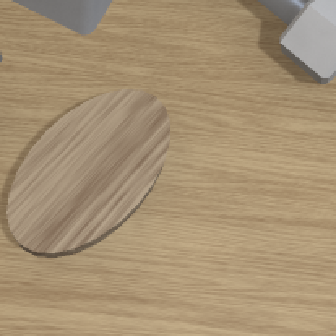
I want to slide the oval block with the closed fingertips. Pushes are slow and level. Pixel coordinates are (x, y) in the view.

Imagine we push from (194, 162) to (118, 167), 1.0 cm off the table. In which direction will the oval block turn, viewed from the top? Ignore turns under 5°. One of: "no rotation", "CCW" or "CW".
no rotation
